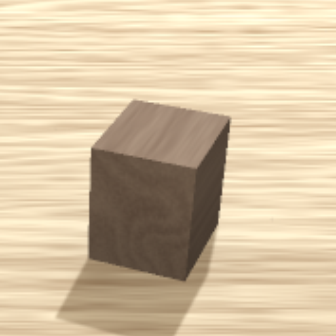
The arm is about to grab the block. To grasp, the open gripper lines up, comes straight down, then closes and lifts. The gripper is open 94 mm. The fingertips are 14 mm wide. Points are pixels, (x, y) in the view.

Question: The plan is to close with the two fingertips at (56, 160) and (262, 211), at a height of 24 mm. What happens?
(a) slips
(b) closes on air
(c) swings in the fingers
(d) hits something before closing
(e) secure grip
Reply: e
